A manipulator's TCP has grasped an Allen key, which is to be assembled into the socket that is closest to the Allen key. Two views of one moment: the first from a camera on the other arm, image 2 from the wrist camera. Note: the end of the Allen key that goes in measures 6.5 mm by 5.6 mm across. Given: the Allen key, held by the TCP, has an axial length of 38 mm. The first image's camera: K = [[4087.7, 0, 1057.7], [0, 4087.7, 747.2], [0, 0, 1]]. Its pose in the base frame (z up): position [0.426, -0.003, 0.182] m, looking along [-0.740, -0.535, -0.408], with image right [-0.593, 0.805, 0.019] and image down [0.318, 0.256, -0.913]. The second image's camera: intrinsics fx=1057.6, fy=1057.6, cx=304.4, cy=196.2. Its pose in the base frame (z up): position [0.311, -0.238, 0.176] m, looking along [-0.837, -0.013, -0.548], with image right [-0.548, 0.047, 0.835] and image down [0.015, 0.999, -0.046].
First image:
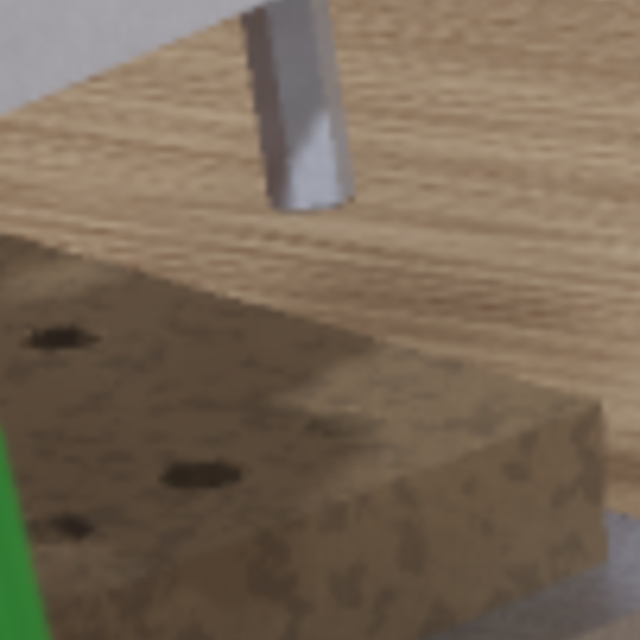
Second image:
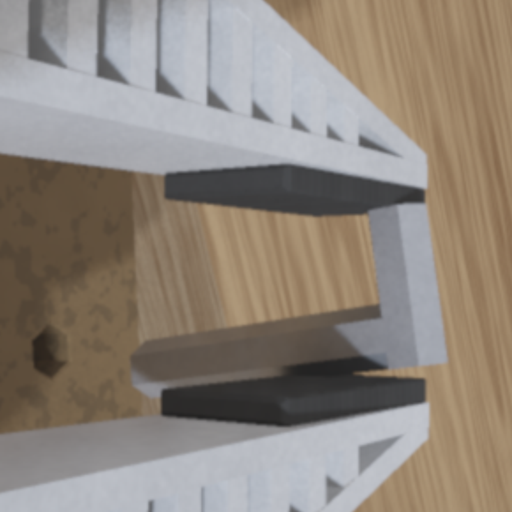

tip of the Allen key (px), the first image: (313, 205)
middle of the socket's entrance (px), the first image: (344, 421)
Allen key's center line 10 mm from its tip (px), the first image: (294, 72)
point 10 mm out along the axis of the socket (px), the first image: (337, 297)
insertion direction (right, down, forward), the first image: [-0.02, 0.91, 0.41]
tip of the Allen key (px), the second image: (145, 369)
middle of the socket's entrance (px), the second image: (52, 351)
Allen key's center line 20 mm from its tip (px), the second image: (289, 349)
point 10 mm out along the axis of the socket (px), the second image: (110, 354)
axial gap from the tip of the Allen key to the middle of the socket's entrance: 18 mm
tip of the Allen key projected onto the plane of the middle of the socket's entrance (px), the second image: (35, 363)
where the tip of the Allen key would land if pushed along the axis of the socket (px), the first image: (326, 434)
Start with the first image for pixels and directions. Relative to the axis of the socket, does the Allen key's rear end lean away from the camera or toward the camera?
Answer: away
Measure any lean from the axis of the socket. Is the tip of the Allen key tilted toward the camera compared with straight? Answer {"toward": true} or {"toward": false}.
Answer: {"toward": true}
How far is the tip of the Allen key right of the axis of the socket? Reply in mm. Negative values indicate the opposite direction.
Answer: -1
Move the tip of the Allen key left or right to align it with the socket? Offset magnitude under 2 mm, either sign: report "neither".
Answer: neither
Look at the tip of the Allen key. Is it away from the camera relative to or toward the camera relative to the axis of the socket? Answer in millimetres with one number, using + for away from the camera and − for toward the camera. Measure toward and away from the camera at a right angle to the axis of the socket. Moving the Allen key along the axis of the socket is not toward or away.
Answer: -3
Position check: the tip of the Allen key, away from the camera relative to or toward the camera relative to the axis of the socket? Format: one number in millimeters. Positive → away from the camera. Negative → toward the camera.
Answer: -3
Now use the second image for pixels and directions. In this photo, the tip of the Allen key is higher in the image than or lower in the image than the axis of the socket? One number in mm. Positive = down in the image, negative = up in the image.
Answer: +2
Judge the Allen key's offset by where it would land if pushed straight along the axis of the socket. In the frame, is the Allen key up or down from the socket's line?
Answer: It's down from the line in the frame.
